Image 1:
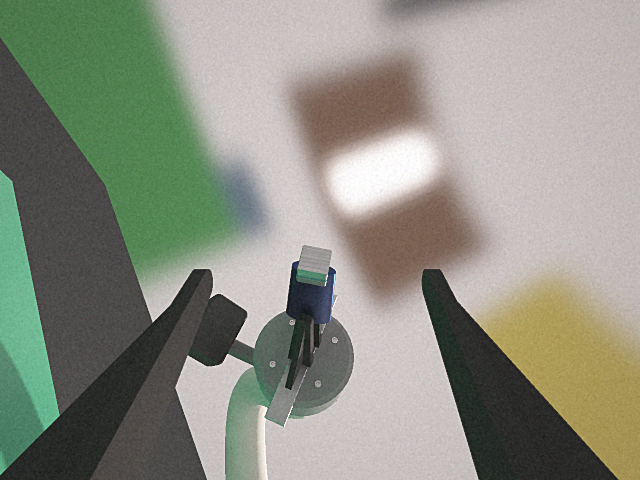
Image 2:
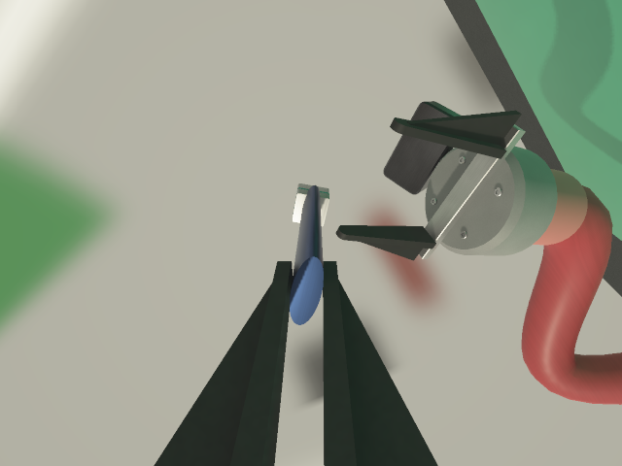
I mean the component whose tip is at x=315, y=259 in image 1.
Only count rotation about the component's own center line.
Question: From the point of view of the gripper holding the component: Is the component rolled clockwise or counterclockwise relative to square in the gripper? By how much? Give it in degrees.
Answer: 11 degrees clockwise
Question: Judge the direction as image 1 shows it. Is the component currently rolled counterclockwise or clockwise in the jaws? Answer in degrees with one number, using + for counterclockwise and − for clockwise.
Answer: 11
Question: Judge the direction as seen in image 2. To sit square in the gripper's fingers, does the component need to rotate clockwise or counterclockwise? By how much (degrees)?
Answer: 11 degrees counterclockwise
